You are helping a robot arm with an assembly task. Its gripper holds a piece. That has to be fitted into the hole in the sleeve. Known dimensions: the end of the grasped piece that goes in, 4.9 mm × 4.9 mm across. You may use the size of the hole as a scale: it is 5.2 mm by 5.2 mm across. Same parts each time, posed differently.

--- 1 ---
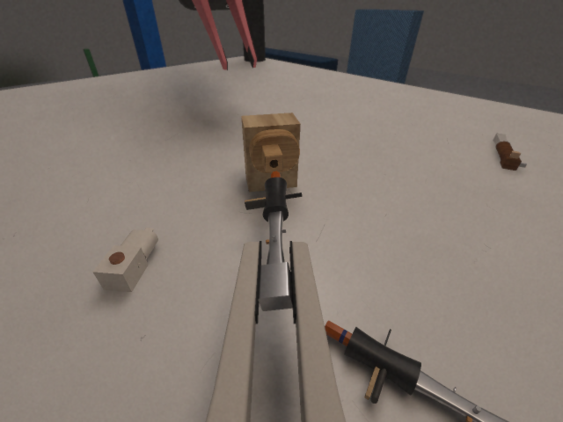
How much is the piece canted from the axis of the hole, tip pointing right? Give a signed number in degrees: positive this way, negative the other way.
10
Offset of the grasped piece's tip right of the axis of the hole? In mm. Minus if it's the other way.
-1.4

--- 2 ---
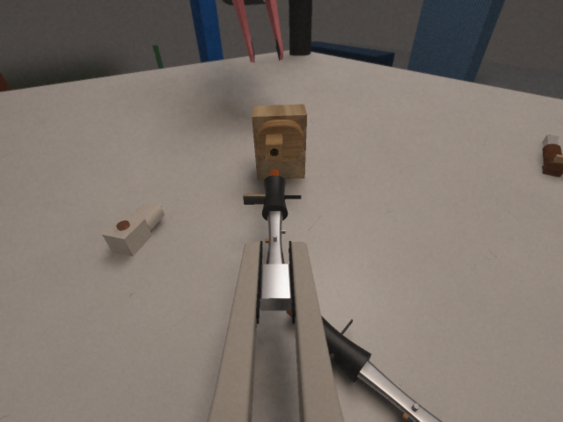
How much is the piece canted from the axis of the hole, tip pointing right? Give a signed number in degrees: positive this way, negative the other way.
0
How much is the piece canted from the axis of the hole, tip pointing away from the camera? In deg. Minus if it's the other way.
-1
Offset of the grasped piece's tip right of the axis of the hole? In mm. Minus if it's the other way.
0.1

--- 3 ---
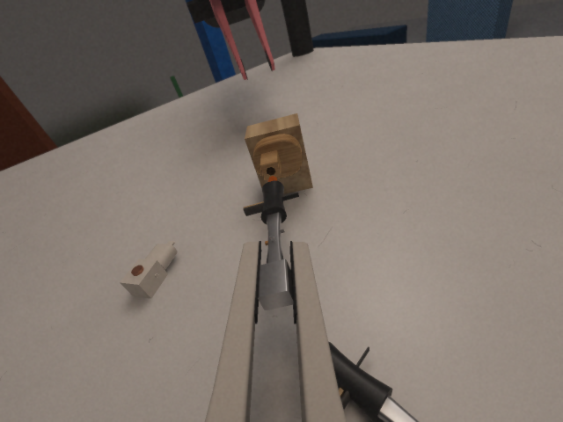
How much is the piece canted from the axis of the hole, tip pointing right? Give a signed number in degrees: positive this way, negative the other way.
-1
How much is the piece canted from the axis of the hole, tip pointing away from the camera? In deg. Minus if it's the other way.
3
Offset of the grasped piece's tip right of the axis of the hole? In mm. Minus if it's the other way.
1.2

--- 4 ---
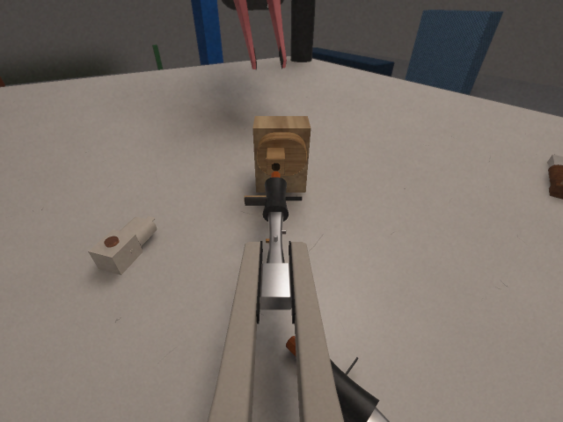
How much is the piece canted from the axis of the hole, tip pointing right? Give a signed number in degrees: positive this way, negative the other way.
0
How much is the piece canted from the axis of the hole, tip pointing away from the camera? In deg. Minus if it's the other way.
0
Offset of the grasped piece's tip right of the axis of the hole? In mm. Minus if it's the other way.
0.0

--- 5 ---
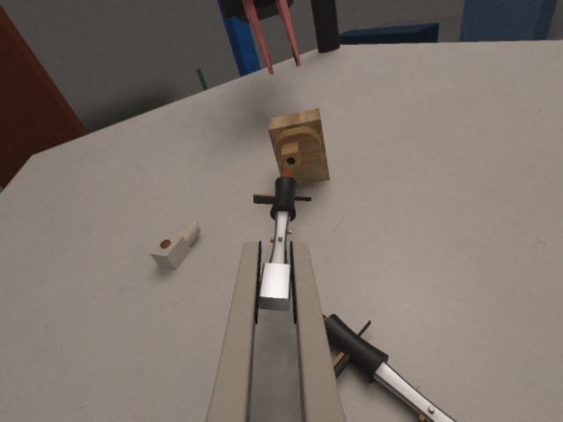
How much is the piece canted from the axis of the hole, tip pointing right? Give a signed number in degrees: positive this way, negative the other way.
0
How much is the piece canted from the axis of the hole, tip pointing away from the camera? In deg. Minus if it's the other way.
0
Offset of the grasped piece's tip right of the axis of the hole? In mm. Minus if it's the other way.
-1.6

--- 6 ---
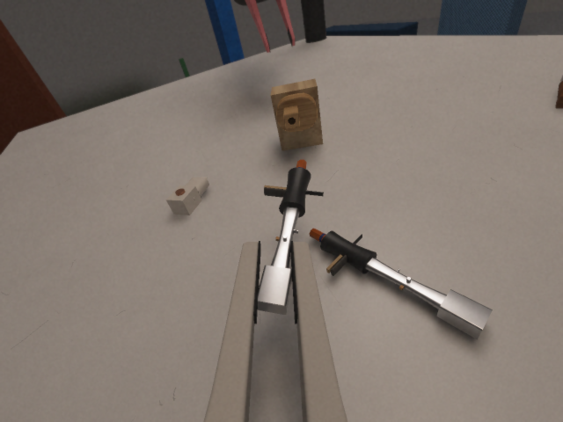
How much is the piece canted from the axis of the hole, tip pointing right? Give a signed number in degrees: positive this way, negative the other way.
10
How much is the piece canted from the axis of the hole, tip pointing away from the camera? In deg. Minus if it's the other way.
-6
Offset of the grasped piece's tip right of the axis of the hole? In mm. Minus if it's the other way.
4.9

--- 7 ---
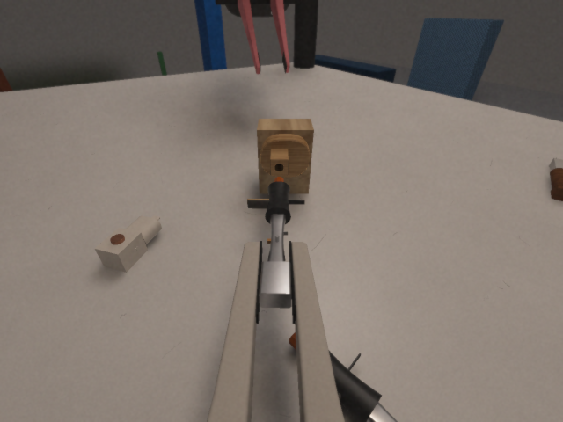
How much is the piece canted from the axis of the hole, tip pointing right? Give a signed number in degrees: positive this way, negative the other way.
1
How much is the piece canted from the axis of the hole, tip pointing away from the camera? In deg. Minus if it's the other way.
2
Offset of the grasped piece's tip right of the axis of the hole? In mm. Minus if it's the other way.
0.0

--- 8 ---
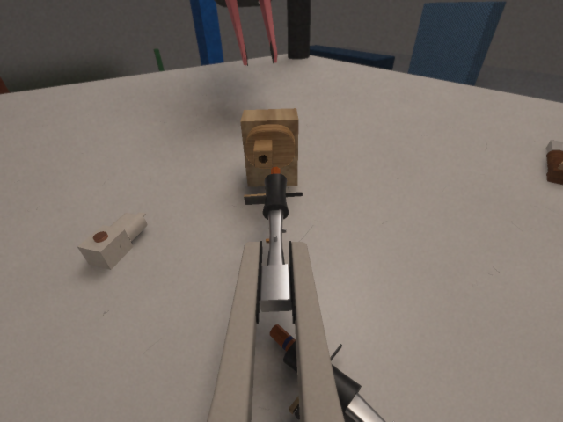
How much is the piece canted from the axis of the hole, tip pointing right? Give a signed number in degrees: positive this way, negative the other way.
0
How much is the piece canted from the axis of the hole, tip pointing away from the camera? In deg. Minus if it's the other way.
-3
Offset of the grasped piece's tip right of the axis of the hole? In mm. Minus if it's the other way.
7.2
